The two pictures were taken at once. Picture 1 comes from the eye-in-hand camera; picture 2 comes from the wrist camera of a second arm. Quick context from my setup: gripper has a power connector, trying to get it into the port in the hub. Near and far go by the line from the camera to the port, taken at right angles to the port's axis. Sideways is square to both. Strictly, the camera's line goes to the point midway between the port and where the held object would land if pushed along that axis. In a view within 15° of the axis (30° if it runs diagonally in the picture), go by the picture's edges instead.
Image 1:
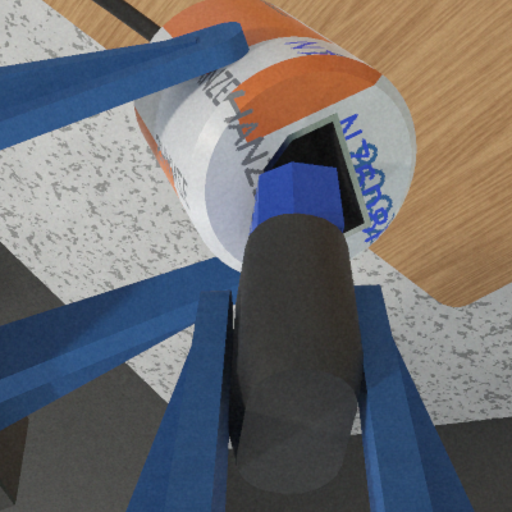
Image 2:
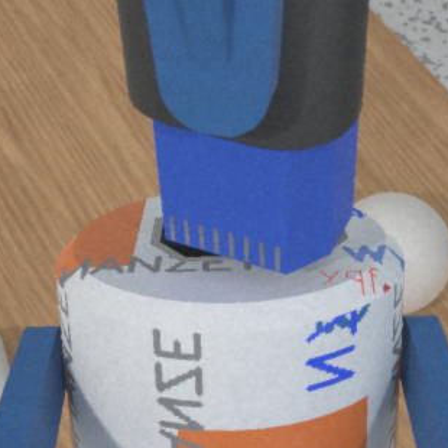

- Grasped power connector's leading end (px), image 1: (288, 216)
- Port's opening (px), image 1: (316, 189)
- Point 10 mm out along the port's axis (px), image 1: (340, 215)
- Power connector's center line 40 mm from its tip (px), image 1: (294, 396)
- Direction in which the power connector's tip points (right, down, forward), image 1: [-0.05, -0.48, 0.87]
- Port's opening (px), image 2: (248, 236)
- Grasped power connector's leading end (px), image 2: (247, 224)
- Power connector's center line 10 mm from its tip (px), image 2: (245, 154)
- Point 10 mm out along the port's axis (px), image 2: (247, 158)
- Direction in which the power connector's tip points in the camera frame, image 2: [0.02, 0.77, 0.64]
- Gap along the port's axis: 4.1 mm
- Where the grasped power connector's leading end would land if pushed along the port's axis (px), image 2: (248, 257)
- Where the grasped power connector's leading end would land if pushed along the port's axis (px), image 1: (280, 206)
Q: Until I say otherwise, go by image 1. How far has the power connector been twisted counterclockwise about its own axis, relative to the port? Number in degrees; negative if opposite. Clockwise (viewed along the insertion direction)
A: -26
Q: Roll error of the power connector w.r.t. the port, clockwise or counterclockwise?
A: Clockwise
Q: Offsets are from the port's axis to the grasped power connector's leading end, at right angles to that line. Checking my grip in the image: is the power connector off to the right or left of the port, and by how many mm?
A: Left, 6.6 mm
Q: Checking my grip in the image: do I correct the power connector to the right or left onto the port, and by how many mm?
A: Right, 6.6 mm
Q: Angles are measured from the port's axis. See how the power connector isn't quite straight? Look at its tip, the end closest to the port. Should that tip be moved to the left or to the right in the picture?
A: Left
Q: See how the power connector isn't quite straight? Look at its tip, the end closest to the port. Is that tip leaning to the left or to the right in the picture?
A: Right
